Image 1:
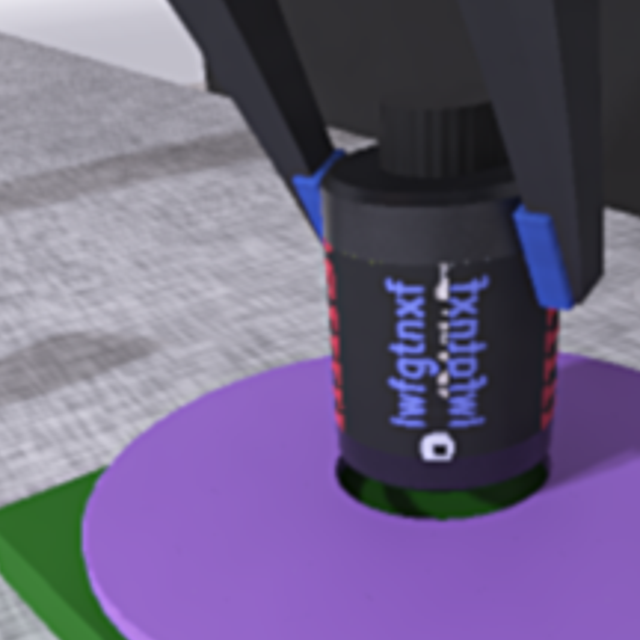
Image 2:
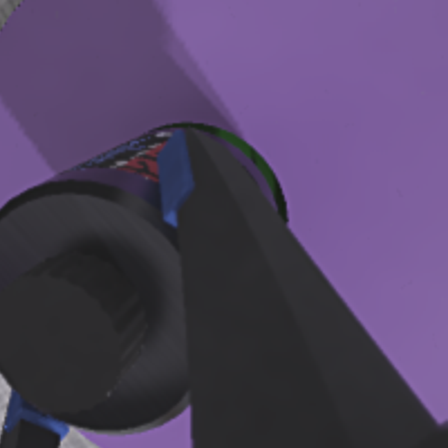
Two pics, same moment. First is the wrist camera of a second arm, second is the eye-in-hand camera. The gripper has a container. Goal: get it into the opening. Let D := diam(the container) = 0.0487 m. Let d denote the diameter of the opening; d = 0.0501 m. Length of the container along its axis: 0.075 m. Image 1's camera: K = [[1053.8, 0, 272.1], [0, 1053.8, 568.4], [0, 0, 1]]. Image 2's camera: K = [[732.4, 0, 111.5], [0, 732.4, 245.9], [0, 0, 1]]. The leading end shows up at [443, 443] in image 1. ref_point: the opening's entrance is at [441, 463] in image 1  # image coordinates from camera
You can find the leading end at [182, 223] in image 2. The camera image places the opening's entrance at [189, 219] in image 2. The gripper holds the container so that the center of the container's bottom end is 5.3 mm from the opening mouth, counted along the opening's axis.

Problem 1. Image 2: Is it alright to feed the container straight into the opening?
Yes. It's lined up and straight, so slide it straight in.
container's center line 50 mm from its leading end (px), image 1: [442, 226]
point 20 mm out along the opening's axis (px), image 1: [440, 385]
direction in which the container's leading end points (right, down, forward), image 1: [0.10, 0.82, 0.57]
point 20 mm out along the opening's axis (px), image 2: [166, 242]
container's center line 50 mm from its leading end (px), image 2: [109, 292]
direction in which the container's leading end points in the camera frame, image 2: [0.37, -0.29, 0.88]
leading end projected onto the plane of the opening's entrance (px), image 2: [188, 218]
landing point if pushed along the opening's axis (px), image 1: [443, 463]
